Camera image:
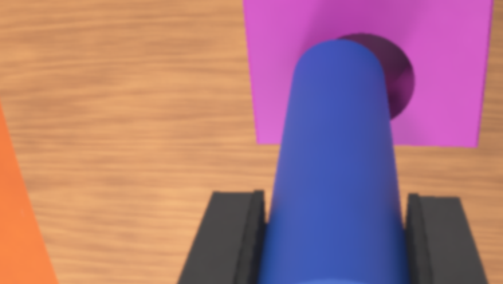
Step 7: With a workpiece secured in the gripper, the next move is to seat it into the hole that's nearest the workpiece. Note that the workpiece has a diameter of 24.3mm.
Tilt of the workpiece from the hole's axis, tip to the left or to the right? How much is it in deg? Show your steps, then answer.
Tip at [338, 81]
50 mm back along its center line: [336, 189]
If it were straight, that would be at [327, 193]
The difference has a component of 8.7 px to the right
At about 5.13 px/mm, that's 8.7 / 5.13 = 1.7 mm
Its back end leans asin(1.7 / 50) = 2° that way, so its tip points to the left
So: 2 degrees left
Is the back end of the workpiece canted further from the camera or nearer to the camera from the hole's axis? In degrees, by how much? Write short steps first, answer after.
Tip at [338, 81]
50 mm back along its center line: [336, 189]
If it were straight, that would be at [327, 193]
The difference has a component of 4.5 px nearer to the camera
At about 4.14 px/mm, that's 4.5 / 4.14 = 1.1 mm
Its back end leans asin(1.1 / 50) = 1° that way, so its tip points further from the camera
So: 1 degree nearer
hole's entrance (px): [361, 82]
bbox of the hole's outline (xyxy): [308, 33, 414, 127]
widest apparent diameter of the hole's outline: 106 px
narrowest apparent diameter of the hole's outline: 94 px
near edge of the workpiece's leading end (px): [340, 39]
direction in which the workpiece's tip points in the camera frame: [0.04, -0.62, 0.79]
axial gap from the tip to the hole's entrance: 1.7 mm
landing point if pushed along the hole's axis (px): [338, 79]
